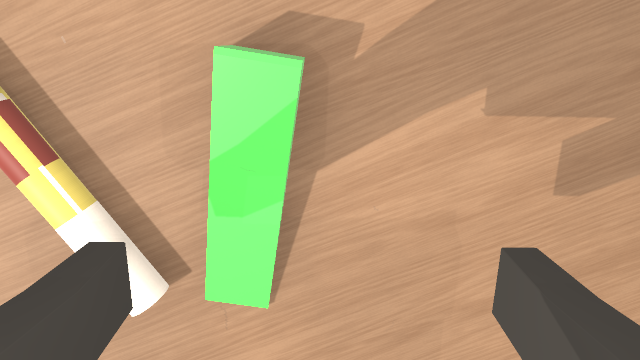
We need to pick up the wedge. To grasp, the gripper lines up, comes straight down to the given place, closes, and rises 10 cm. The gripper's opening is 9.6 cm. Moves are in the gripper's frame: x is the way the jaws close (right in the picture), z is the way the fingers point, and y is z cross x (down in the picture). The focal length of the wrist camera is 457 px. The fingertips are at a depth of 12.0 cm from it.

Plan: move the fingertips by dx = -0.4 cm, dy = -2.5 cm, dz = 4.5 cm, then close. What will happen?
It's held firmly, and lifts cleanly.

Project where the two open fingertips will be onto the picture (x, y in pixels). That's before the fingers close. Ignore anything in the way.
(161, 144) and (443, 149)

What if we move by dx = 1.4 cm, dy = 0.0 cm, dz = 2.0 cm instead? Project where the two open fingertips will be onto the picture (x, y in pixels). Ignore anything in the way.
(202, 245) and (519, 249)

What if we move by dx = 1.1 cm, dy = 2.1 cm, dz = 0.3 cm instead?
(180, 338) and (522, 342)

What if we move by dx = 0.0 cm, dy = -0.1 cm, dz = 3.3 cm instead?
(168, 223) and (459, 227)

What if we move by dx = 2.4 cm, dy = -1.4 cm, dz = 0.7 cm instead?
(225, 216) and (584, 221)

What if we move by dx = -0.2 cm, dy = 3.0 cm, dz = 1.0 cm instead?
(147, 349) and (464, 353)
